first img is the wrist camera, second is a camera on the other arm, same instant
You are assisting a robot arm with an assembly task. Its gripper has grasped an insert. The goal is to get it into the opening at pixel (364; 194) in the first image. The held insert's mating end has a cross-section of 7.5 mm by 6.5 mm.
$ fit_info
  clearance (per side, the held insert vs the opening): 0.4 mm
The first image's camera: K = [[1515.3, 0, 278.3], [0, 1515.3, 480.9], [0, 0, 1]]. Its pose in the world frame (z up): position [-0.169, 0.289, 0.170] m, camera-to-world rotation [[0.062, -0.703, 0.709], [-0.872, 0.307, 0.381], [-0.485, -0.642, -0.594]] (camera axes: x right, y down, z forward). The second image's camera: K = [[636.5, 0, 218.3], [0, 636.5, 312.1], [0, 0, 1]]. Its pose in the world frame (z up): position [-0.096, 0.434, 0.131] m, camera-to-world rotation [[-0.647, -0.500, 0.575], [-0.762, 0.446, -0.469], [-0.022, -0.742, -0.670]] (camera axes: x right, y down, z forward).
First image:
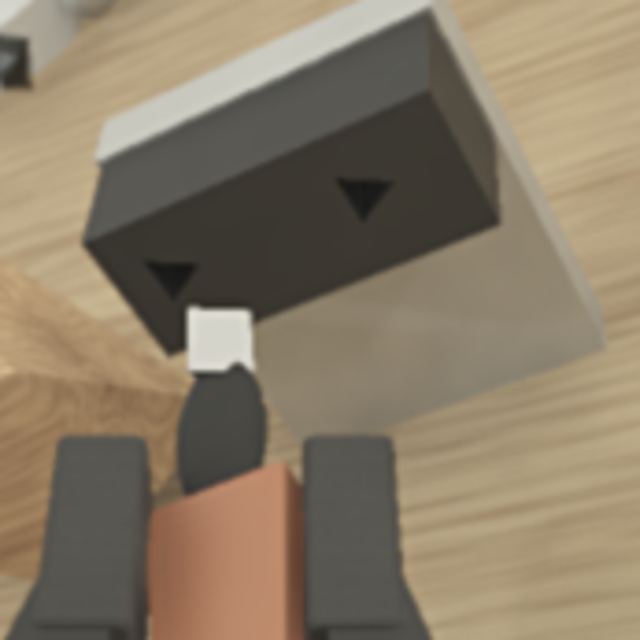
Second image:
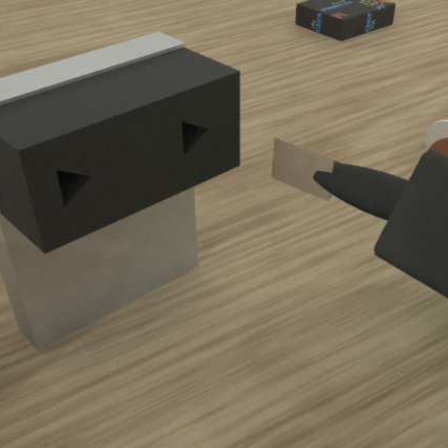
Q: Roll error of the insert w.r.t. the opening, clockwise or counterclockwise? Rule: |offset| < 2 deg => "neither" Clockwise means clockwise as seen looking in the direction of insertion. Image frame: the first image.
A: Clockwise

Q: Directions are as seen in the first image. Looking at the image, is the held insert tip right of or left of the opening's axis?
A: Left

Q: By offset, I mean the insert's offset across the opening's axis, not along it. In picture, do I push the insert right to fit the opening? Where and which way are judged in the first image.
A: Yes

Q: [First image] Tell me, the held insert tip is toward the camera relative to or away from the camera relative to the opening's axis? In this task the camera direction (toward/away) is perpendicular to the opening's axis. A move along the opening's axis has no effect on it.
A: Toward

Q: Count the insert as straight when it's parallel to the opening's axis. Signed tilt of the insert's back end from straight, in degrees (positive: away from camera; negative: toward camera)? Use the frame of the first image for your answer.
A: -4°

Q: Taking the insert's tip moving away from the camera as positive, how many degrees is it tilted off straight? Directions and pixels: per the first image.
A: 4°

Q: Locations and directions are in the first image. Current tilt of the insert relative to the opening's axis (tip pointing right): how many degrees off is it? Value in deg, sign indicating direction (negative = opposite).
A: -6

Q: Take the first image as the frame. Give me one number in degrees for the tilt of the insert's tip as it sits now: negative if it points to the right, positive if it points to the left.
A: +6°
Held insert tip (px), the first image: (217, 324)
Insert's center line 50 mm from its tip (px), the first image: (227, 620)
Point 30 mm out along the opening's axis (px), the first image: (359, 325)
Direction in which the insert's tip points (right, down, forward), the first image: [-0.05, -0.66, 0.75]
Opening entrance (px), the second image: (191, 135)
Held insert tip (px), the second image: (280, 154)
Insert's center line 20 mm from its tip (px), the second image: (378, 192)
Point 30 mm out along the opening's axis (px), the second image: (279, 184)
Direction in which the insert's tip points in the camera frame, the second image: [-0.74, -0.44, 0.51]
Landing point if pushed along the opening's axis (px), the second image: (145, 85)
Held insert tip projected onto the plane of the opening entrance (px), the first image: (243, 143)
